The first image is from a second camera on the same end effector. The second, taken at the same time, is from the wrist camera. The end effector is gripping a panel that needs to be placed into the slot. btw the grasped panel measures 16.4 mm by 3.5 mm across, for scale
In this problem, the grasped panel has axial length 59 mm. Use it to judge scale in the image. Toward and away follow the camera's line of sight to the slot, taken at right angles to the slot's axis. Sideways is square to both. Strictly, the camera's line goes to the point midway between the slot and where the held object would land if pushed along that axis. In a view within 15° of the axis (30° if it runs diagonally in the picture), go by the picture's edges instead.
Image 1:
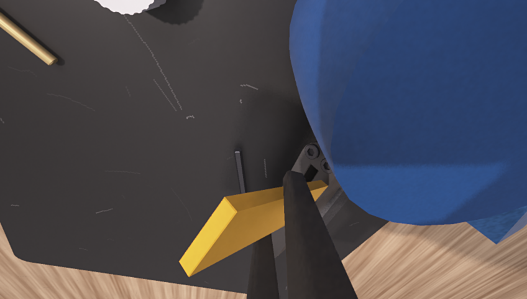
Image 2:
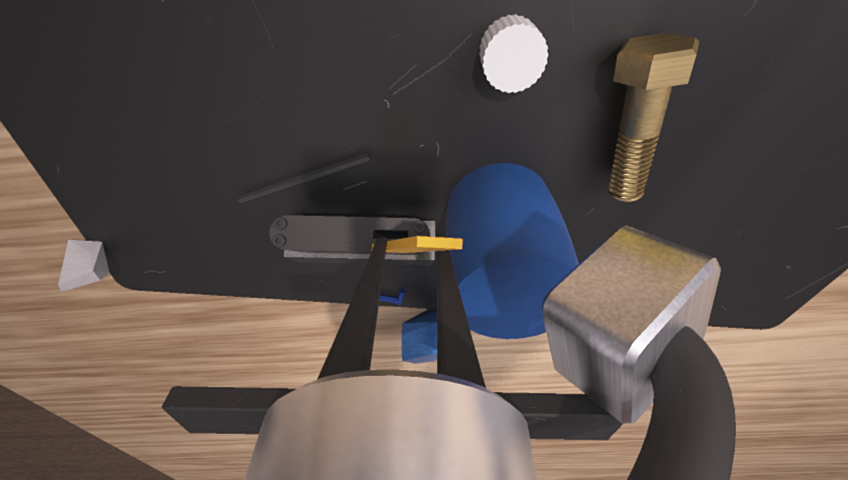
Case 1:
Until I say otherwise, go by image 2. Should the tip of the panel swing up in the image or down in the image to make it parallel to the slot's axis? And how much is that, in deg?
Down, 1.4°

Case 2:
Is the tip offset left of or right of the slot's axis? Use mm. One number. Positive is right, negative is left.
0

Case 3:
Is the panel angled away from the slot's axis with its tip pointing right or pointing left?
Left

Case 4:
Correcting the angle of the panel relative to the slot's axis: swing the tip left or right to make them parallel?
Right

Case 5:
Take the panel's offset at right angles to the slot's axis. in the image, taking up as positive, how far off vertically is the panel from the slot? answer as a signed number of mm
-7 mm

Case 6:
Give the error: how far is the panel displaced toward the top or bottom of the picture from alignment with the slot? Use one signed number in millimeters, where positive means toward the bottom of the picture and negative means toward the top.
+7 mm
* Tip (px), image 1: (311, 198)
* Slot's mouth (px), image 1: (305, 181)
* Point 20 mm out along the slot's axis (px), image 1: (274, 199)
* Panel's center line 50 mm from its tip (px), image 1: (237, 226)
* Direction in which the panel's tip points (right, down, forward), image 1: [0.48, 0.07, 0.88]
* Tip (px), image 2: (388, 248)
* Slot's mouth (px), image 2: (390, 234)
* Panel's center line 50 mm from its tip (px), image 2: (429, 244)
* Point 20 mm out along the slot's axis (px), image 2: (385, 229)
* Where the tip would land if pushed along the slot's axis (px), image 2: (389, 249)
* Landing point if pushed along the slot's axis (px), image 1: (317, 194)

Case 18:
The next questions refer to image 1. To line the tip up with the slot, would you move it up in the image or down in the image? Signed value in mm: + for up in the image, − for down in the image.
7

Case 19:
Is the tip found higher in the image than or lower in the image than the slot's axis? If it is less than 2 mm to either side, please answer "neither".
Lower

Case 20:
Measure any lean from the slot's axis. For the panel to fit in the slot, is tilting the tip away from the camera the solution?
No

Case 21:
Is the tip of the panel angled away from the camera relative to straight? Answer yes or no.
yes
